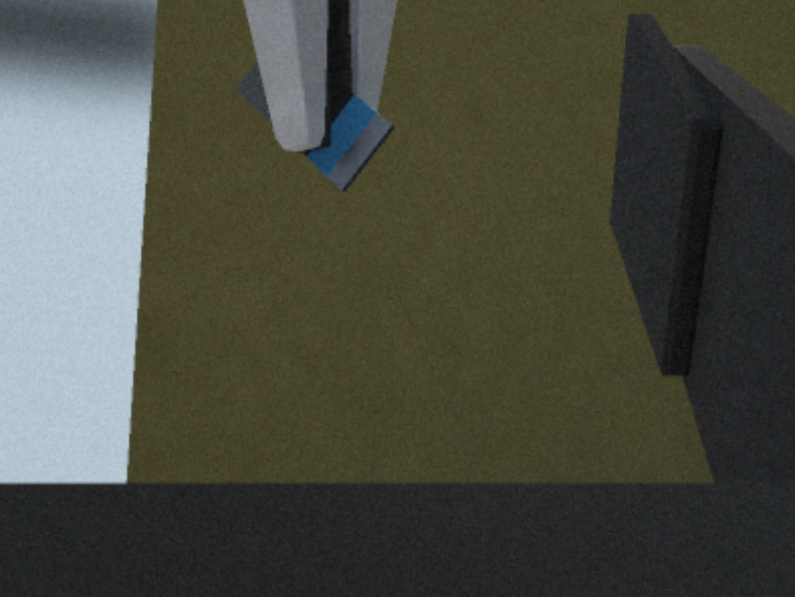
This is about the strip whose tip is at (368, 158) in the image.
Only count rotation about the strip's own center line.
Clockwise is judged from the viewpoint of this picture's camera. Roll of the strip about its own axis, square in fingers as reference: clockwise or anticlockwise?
Clockwise

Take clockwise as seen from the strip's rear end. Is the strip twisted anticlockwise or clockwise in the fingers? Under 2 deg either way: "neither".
Anticlockwise

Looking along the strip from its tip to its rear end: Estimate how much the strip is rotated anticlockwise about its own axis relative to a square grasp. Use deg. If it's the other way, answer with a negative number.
-16
